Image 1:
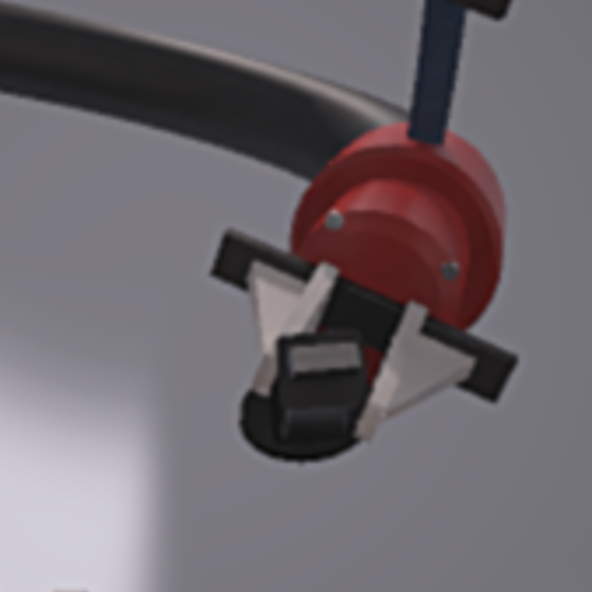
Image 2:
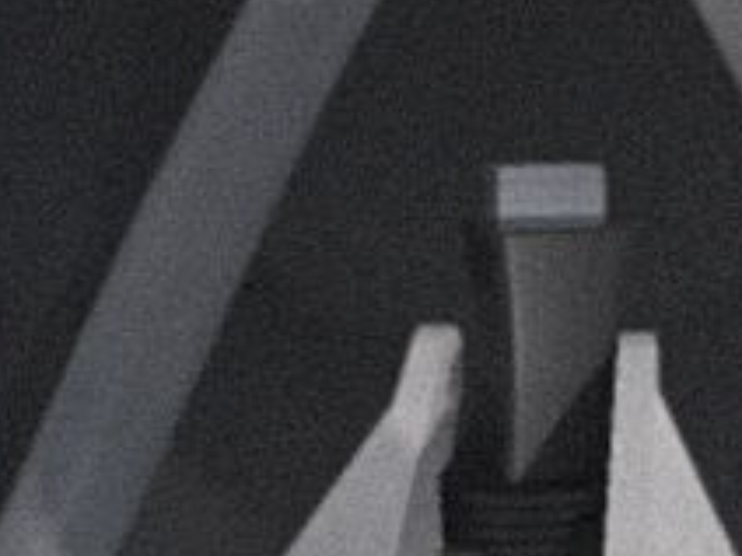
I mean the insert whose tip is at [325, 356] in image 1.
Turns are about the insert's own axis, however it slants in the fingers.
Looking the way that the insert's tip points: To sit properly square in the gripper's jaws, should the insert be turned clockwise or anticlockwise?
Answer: anticlockwise

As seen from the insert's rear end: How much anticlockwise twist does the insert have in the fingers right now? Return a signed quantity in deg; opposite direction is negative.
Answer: -31
